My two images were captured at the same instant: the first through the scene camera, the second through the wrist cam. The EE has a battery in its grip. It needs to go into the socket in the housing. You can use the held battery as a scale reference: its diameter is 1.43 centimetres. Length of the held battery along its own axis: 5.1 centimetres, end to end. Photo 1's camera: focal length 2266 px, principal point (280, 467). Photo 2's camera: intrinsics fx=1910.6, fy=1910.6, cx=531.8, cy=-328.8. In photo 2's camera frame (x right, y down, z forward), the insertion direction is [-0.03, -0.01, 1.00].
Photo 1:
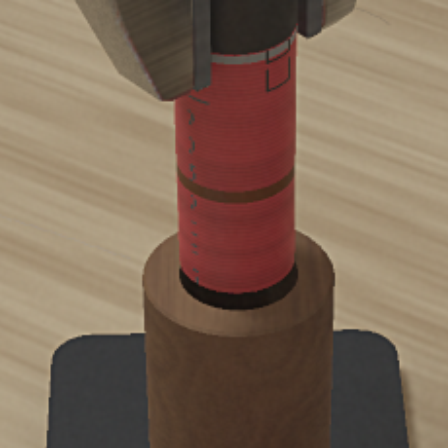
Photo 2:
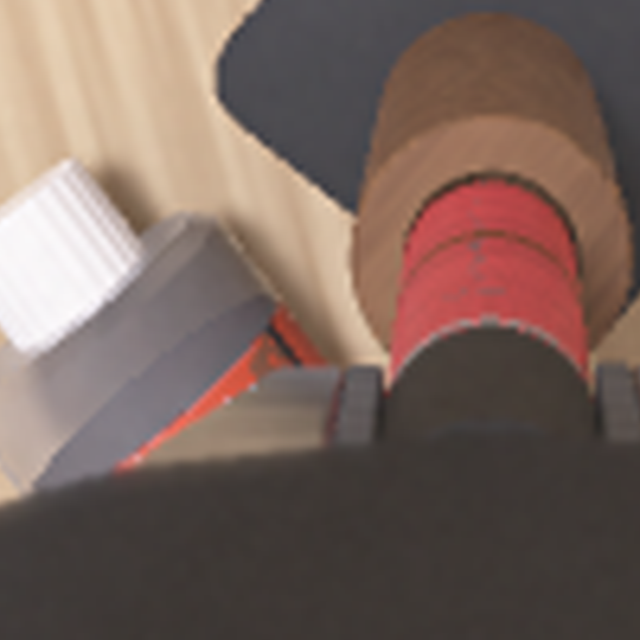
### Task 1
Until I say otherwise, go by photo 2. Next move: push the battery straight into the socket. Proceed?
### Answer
Yes. It's lined up and straight, so push it straight in.
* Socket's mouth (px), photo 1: (238, 273)
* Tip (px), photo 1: (237, 259)
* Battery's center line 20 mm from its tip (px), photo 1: (235, 124)
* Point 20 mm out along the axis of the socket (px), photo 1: (237, 139)
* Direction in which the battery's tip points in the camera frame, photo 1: [0.00, 0.73, 0.68]
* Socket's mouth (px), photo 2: (491, 258)
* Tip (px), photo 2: (489, 266)
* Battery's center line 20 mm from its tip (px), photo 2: (489, 353)
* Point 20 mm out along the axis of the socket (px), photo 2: (493, 342)
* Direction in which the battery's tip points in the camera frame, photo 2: [-0.02, -0.01, 1.00]
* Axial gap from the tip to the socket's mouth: 2.3 mm
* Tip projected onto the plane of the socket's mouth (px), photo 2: (488, 257)
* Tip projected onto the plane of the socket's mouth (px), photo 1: (237, 273)
